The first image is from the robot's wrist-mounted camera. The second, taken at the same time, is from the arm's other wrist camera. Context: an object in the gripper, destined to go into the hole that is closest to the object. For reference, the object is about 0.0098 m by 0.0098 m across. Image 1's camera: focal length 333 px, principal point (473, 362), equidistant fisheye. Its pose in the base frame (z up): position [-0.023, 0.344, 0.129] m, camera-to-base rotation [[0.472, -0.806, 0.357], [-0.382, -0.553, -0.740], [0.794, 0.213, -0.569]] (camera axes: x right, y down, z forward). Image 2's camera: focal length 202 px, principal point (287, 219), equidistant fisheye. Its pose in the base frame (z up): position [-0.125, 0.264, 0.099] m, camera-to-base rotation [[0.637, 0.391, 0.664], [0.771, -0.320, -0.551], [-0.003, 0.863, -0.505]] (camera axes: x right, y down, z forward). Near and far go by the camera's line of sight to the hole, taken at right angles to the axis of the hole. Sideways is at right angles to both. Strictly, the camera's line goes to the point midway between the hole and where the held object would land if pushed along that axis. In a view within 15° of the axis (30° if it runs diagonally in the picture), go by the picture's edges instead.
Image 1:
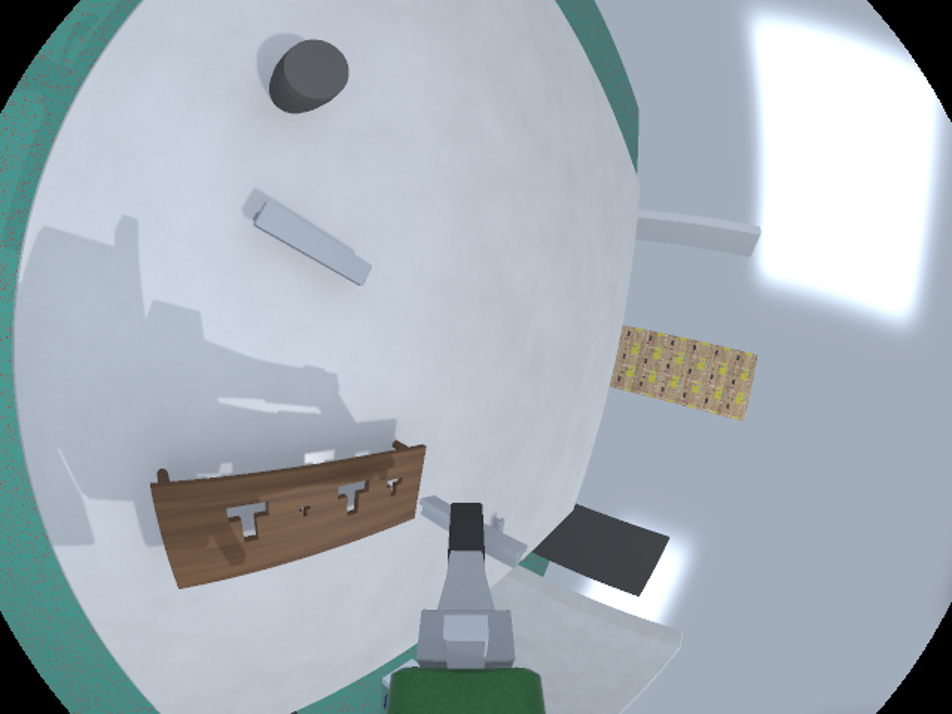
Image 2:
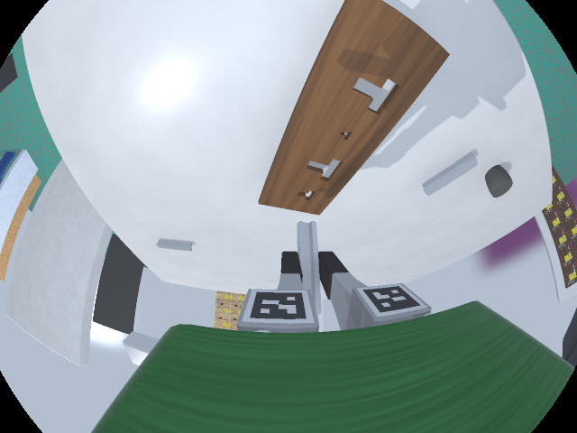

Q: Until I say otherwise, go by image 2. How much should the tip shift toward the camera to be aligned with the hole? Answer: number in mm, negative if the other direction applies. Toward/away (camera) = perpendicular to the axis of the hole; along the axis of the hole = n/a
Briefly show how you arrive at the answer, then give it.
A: Image 2: tip at (305, 223), hole at (305, 194)
Image 1: tip at (424, 504), hole at (394, 487)
Let g be the gap along the axis, d the offset away from image 2's camera, and s the offset to the right in image 2
s ≈ -1.0 mm
In image 2 it looks 17.2 mm out along the axis: 0.8 g + 0.61 d = 17.2
In image 1 it looks -1.2 mm across the axis (down is positive): -0.89 d - 0.46 s = -1.2
Solving: g = 20.1 mm, d = 1.9 mm
Answer: 1.9

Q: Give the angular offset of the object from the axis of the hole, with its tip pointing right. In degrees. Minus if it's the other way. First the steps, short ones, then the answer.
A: Tip at (305, 223)
30 mm back along its center line: (307, 271)
If it were straight, that would be at (307, 271)
The difference has a component of 0.0 px right
At about 1.83 px/mm, that's 0.0 / 1.83 = 0.0 mm
Its tail end leans asin(0.0 / 30) = 0° that way
Answer: 0

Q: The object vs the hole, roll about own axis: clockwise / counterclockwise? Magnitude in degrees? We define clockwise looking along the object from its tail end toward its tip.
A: clockwise, 8°
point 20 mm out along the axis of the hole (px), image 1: (421, 505)
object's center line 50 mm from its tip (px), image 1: (512, 554)
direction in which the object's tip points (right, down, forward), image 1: [-0.79, -0.21, 0.57]
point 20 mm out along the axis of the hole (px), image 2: (306, 221)
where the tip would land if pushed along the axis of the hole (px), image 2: (303, 196)
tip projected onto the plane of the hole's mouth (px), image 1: (397, 487)
